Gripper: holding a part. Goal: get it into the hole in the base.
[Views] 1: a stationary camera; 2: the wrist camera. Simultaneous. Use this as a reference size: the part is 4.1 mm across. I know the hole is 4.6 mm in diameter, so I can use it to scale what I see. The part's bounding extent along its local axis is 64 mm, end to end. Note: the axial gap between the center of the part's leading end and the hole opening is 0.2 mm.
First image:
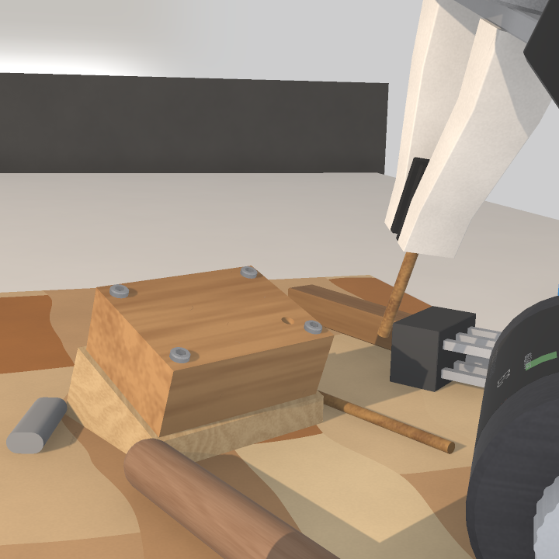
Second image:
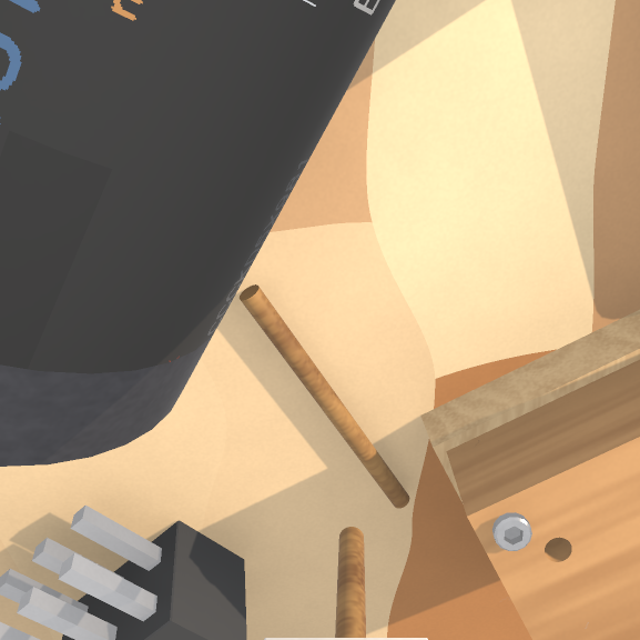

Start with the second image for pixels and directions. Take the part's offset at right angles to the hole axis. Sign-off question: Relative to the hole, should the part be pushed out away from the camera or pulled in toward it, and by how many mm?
Out away from the camera, 11.3 mm
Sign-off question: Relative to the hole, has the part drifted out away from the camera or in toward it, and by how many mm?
In toward the camera, 11.3 mm
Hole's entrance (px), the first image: (288, 320)
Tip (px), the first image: (383, 334)
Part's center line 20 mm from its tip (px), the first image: (400, 285)
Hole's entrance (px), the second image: (558, 549)
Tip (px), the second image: (351, 537)
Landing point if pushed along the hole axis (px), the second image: (351, 537)
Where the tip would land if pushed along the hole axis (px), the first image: (382, 334)
